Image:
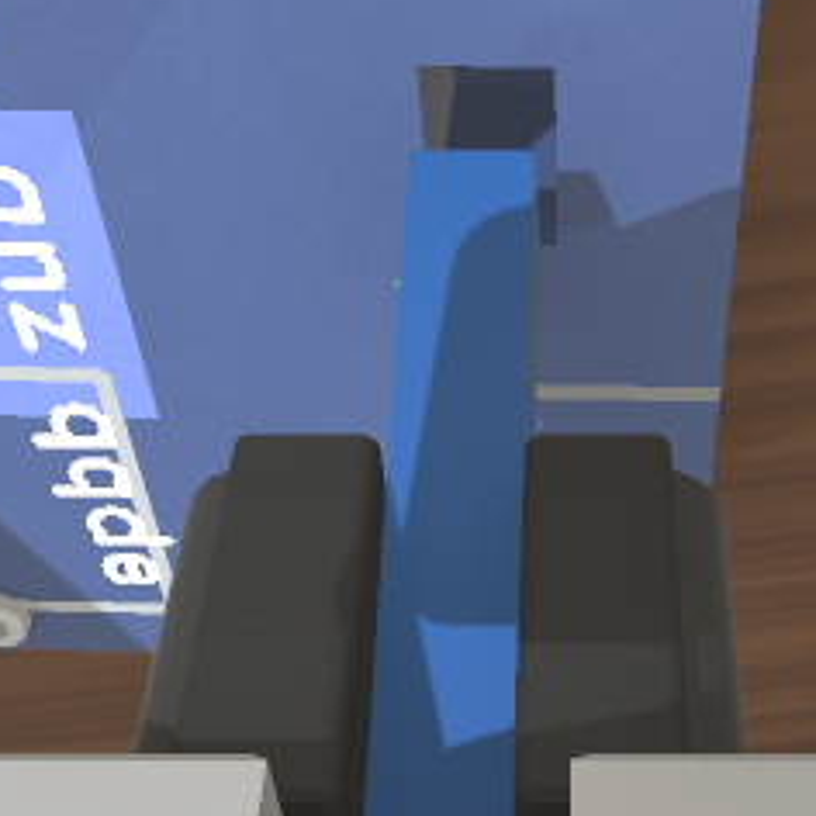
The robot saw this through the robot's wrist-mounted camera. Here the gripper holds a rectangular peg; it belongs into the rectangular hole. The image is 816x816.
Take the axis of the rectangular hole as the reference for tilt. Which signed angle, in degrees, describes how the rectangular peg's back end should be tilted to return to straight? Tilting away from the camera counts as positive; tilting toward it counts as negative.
-22°
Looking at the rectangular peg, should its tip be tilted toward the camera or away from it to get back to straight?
away
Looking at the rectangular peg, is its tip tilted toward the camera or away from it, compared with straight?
toward
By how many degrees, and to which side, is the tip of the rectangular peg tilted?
3° to the left
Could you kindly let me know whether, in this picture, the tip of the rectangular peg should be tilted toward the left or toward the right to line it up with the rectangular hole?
The tip should be tilted toward the right.
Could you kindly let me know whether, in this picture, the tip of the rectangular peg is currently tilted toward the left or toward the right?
The tip is tilted toward the left.
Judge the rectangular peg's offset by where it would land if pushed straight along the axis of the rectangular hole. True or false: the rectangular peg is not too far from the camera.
False
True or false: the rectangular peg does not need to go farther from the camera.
True
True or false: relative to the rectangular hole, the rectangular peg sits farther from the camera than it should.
True
